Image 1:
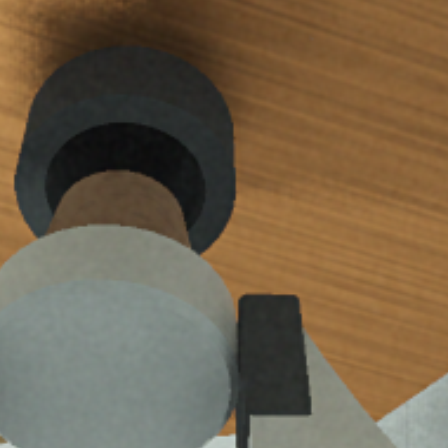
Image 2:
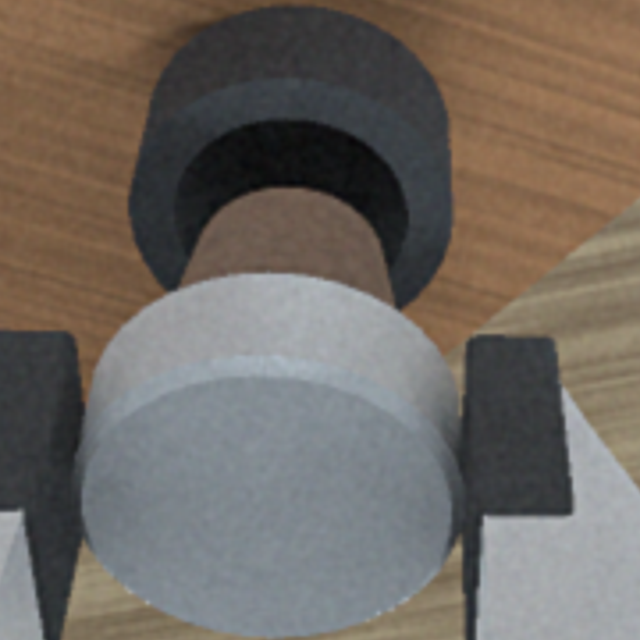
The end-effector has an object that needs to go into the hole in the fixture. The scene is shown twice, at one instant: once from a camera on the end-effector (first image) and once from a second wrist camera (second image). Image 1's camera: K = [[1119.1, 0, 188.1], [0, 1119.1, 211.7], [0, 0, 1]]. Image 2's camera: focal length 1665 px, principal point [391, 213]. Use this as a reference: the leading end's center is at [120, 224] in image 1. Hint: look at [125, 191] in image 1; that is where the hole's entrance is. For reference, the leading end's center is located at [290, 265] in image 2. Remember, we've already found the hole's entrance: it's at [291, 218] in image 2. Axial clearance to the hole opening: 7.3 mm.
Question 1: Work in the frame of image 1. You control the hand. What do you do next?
It's lined up and straight, so push it straight in.
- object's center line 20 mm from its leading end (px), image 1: [110, 326]
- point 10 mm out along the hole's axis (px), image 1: [121, 235]
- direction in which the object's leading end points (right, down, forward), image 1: [0.01, -0.58, 0.81]
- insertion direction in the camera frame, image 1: [0.01, -0.59, 0.81]
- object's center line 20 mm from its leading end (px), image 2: [276, 418]
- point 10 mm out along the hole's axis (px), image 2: [284, 284]
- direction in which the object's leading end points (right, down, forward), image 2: [0.01, -0.58, 0.81]
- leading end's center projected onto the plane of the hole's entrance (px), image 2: [294, 217]
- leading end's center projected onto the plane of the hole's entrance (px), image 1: [123, 191]
